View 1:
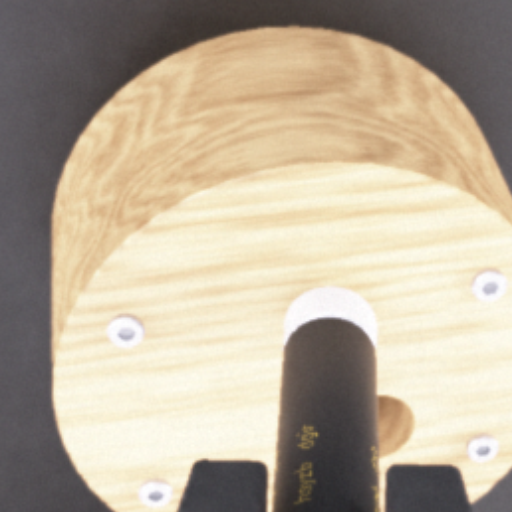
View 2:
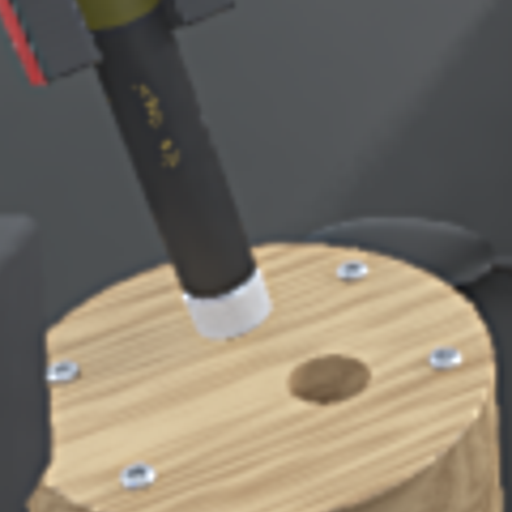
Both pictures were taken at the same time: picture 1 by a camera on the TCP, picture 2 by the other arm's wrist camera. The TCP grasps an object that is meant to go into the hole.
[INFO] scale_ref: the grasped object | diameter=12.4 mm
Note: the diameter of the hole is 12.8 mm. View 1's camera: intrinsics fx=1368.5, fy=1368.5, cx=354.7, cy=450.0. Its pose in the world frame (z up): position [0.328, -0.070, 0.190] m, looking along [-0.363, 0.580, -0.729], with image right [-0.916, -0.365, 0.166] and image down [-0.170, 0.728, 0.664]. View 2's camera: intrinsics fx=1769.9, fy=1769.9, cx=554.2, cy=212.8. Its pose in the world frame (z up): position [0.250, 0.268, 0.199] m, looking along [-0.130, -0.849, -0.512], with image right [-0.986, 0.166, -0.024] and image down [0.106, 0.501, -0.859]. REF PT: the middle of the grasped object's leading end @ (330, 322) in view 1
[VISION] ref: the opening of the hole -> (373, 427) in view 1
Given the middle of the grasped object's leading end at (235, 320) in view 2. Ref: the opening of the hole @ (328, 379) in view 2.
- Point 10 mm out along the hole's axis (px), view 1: (385, 473)
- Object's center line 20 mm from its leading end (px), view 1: (328, 406)
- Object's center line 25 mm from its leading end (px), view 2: (186, 188)
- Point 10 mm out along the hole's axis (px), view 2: (322, 324)
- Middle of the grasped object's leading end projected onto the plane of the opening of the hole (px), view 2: (236, 326)
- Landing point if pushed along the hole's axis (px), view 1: (329, 317)

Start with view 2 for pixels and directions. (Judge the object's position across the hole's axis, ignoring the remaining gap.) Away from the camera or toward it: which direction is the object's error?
Away from the camera.

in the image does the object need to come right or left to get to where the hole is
right

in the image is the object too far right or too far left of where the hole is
too far left

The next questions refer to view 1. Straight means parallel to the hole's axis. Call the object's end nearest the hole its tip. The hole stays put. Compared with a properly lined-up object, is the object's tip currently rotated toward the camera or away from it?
The tip is rotated 7° away from the camera.

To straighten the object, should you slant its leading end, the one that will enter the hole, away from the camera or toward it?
toward
